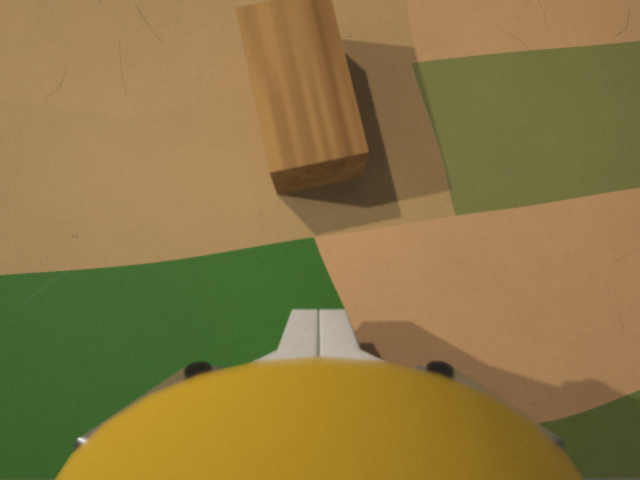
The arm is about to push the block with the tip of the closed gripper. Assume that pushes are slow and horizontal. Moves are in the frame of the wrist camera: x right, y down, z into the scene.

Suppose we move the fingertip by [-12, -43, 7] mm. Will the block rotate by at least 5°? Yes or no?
Yes
